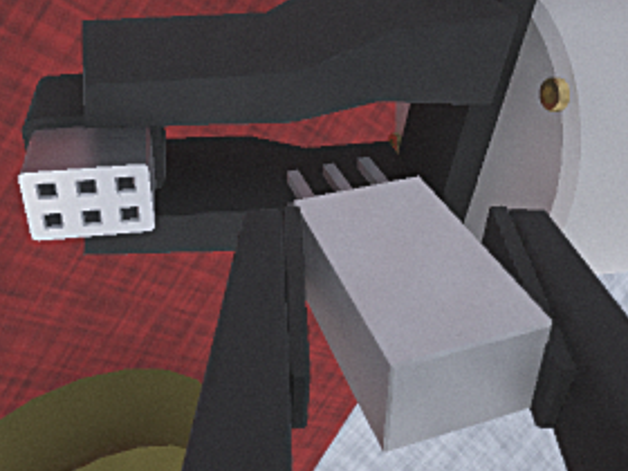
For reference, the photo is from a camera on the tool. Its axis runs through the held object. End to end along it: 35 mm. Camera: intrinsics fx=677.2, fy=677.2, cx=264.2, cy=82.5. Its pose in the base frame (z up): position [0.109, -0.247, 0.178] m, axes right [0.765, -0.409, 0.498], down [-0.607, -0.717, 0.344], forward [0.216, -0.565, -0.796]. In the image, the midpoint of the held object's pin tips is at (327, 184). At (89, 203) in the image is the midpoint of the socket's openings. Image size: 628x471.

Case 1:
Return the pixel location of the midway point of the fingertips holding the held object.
(390, 231)
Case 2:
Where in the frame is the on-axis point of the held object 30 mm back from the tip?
(442, 350)
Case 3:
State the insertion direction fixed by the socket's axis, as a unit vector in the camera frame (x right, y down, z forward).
[-0.13, -0.49, 0.86]
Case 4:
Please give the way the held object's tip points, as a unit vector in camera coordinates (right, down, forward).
[-0.29, -0.41, 0.87]
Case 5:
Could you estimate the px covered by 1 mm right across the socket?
7.7
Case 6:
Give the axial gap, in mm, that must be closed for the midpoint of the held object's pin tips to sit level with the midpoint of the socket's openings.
1.4 mm
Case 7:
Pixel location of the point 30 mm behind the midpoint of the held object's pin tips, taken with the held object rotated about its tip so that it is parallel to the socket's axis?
(391, 374)
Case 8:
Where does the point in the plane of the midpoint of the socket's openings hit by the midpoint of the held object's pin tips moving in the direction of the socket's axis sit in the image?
(325, 178)
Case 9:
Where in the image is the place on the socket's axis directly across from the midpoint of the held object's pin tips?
(88, 209)
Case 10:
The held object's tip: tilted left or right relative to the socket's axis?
left
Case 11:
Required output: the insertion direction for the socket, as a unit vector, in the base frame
[0.39, -0.09, -0.92]
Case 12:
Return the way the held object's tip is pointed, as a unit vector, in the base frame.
[0.21, -0.08, -0.97]
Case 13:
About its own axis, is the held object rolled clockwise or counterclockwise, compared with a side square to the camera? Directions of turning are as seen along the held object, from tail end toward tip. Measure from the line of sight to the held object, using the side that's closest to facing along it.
clockwise
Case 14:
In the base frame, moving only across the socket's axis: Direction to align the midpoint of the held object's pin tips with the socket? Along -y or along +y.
+y
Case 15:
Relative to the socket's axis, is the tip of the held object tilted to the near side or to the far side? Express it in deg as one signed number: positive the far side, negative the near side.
4
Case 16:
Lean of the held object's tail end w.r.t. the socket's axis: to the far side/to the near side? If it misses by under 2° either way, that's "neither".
near side
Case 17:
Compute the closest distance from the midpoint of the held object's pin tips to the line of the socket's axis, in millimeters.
32.0 mm
